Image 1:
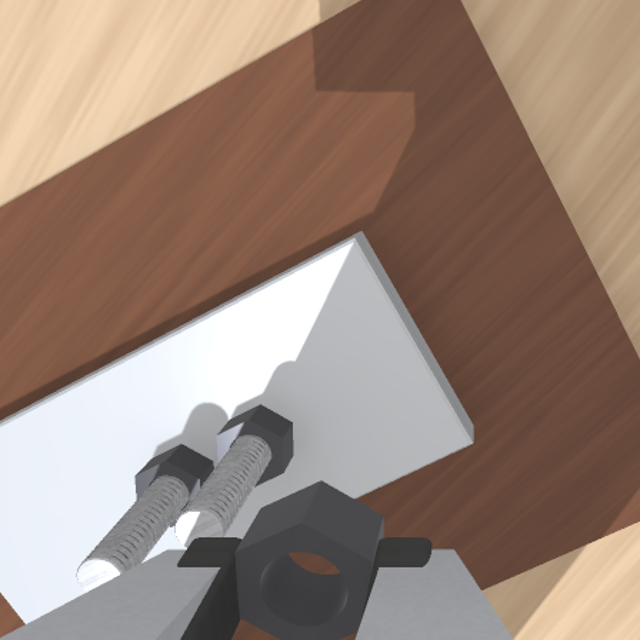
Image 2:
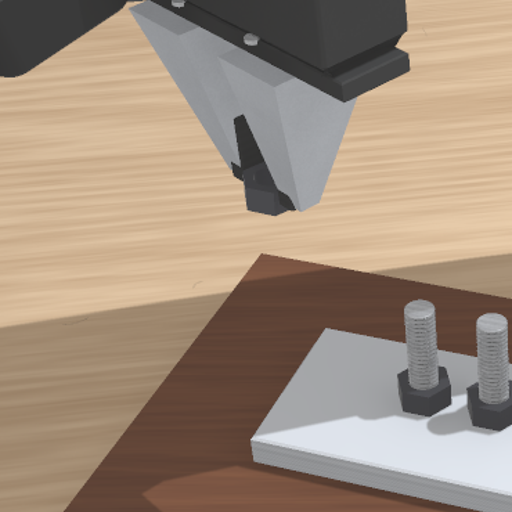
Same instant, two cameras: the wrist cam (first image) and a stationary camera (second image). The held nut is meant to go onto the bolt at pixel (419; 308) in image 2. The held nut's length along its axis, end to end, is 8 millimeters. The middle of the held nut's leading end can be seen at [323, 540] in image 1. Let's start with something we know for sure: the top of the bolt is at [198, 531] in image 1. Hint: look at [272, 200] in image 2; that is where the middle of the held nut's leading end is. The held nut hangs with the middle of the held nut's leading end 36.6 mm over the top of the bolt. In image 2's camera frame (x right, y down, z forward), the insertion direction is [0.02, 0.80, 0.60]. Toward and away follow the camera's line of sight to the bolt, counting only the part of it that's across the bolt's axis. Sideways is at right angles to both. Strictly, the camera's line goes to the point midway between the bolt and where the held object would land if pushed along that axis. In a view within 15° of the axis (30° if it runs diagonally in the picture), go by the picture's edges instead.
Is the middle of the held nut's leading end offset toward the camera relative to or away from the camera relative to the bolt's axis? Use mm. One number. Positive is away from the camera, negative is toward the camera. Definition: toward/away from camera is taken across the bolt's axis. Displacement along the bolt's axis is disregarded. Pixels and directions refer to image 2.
+12.6
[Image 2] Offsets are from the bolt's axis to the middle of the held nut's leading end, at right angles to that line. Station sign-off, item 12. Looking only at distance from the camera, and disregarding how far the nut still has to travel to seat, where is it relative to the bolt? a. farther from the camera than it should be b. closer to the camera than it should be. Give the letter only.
a
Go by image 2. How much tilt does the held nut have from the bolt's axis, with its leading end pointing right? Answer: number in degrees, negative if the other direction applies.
-2.1
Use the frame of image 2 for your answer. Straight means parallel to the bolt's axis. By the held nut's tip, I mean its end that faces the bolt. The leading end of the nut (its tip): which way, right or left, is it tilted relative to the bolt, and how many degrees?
Left, 2.1°
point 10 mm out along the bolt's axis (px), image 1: [174, 567]
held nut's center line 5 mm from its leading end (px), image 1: [312, 568]
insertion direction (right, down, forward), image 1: [0.02, -0.22, 0.98]
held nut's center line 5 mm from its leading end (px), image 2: [271, 186]
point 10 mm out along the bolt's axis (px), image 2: [417, 282]
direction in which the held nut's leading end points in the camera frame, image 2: [-0.02, 0.80, 0.61]
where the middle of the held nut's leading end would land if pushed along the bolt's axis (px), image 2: [284, 296]
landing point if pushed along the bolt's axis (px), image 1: [370, 411]
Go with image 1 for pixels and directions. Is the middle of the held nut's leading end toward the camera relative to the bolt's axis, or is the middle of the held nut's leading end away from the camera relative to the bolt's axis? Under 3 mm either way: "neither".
toward
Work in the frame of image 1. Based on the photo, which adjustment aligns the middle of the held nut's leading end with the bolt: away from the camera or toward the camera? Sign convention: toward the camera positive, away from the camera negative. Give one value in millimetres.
-39.8
